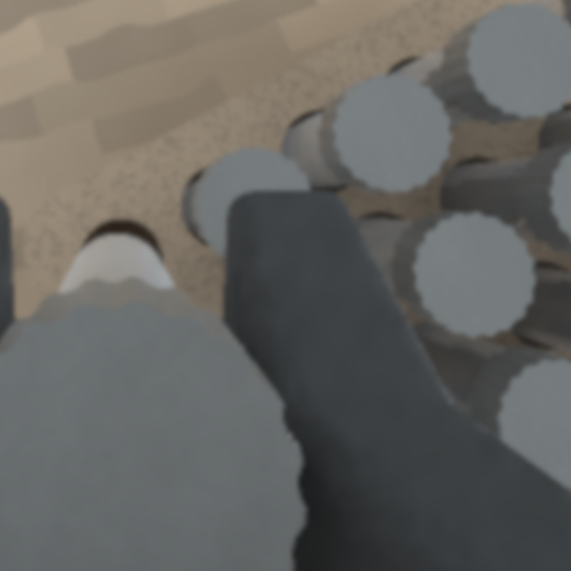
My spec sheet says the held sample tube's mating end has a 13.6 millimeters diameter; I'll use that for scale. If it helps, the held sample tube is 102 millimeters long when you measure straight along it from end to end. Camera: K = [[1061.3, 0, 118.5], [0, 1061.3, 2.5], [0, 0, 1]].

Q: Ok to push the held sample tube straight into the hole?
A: Yes. It's lined up and straight, so guide it straight in.
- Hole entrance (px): (121, 261)
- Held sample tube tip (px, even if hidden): (117, 283)
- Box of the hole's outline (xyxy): [78, 218, 163, 305]
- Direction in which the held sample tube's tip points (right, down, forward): [0.00, 0.17, 0.99]
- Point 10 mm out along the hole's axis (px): (120, 264)

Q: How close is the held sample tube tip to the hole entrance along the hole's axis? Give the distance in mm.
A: Can't tell exactly when looking along the axis: roughly 38 to 60 mm. A side view would help.
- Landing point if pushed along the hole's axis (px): (121, 261)
